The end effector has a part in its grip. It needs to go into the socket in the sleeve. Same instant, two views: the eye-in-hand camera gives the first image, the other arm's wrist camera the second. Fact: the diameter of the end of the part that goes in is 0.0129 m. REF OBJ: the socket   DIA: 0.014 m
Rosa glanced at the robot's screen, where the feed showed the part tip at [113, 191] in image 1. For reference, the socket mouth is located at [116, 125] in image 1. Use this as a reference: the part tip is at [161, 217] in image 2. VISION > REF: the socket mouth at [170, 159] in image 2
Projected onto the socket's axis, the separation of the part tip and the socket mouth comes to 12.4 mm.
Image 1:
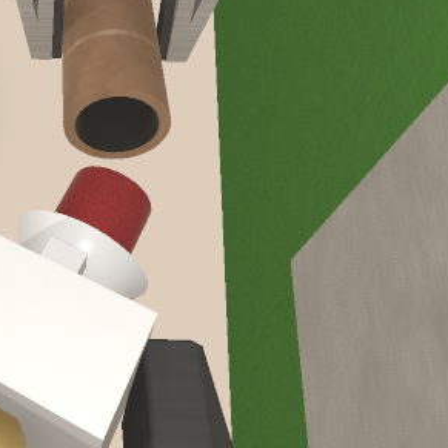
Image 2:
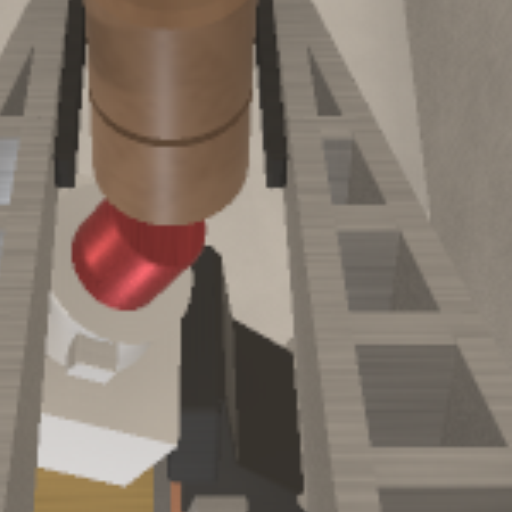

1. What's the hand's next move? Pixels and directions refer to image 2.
Tilt the part's tail end 26.9° to the right and 7.7° nearer to the camera, pivoting on its tip. Move the part 1.1 mm to the right and 1.5 mm nearer to the camera. Then push it straight in.
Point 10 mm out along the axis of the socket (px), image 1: [121, 173]
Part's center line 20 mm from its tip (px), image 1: [55, 302]
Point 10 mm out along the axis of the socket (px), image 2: [170, 214]
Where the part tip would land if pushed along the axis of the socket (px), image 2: [160, 149]
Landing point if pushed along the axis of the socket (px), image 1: [109, 131]

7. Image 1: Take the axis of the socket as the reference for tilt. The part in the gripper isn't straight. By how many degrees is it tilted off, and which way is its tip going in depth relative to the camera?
3.2°, tip toward the camera

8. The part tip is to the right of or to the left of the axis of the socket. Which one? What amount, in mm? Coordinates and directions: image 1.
1.4 mm left

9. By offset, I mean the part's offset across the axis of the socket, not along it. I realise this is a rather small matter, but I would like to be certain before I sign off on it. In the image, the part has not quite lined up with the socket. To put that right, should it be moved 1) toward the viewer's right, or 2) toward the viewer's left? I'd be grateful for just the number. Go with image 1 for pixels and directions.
1
